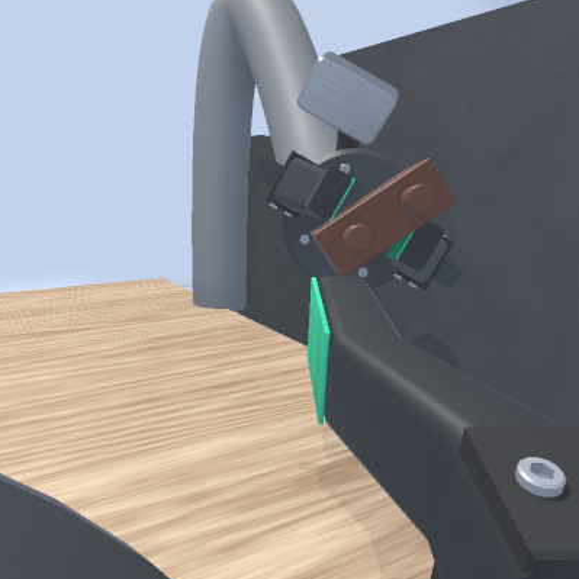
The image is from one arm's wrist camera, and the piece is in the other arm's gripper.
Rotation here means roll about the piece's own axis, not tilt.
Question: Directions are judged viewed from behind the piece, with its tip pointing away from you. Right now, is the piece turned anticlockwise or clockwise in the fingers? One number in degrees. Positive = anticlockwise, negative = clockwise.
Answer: 27
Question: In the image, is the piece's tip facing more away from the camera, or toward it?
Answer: toward
